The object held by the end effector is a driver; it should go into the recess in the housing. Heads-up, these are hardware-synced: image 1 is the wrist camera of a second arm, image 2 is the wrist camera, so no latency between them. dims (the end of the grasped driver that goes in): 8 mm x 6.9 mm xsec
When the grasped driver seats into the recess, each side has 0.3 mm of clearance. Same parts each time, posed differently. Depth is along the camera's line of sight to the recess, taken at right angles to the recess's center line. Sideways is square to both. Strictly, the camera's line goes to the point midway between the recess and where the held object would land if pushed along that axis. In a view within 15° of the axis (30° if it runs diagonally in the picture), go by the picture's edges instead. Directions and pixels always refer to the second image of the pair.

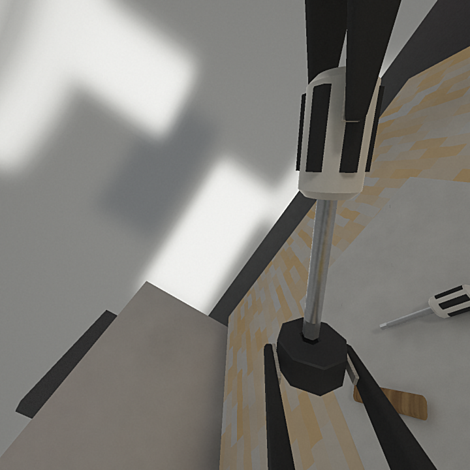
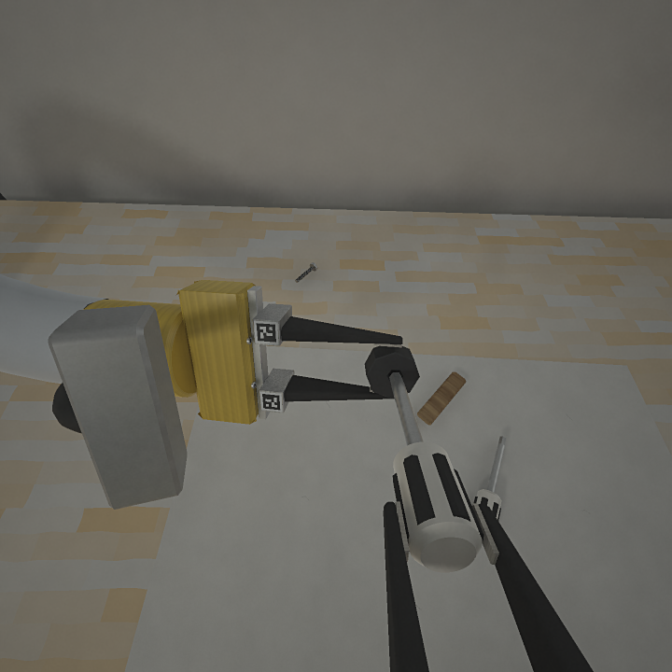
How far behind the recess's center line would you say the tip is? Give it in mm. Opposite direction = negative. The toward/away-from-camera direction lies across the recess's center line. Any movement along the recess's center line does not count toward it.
0.0

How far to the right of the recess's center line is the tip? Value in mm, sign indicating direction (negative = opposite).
0.0

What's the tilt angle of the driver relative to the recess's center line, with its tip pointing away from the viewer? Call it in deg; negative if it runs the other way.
0

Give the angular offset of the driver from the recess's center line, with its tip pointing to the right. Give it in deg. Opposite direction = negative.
0
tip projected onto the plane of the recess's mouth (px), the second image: (395, 375)
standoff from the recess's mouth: 1.1 mm

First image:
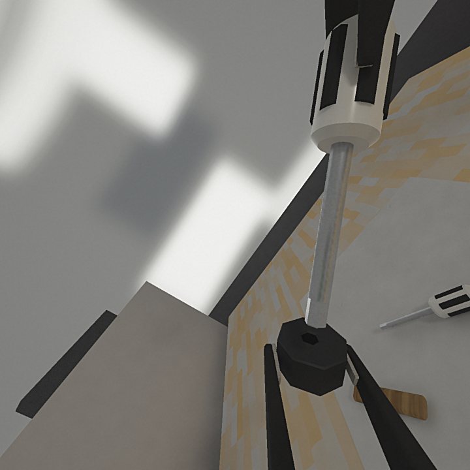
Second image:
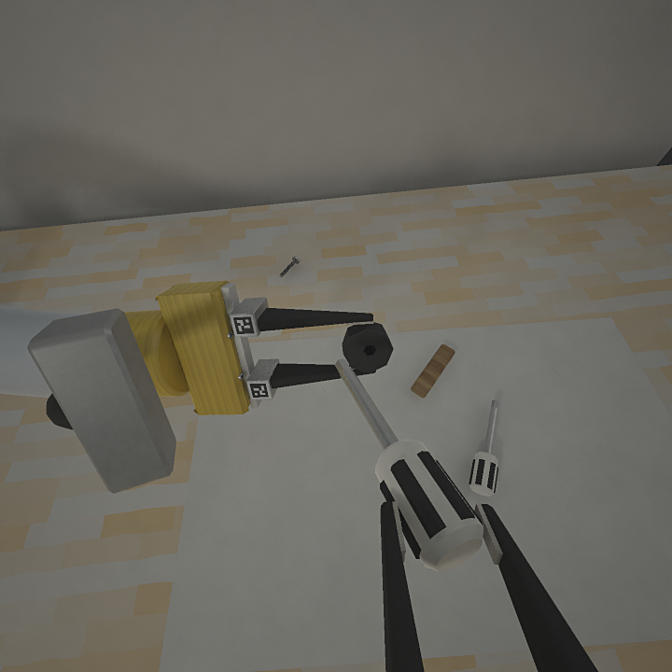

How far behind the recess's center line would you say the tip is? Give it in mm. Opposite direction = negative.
-8.8

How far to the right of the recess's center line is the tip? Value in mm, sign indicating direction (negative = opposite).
-19.8

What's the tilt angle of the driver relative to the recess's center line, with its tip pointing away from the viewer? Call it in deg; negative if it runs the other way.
-10

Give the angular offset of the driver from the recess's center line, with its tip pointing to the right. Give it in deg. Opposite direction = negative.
-16
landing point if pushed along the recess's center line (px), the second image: (338, 345)
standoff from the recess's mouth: 24.1 mm

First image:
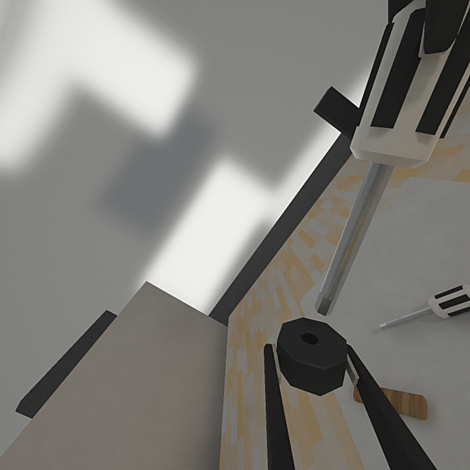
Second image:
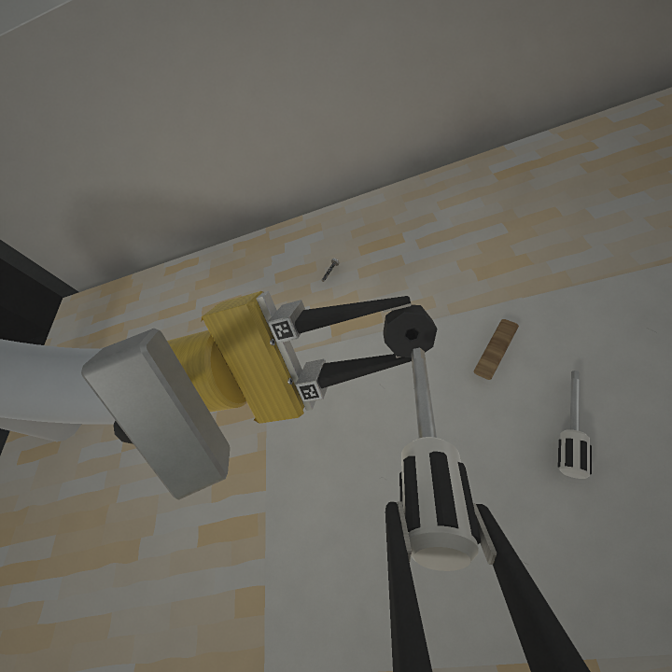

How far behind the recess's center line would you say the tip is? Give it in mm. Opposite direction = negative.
4.3

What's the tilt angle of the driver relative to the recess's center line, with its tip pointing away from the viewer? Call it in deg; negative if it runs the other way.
-8

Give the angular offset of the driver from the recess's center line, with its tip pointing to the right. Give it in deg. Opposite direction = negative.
8
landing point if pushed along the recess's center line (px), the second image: (413, 340)
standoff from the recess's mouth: 15.6 mm
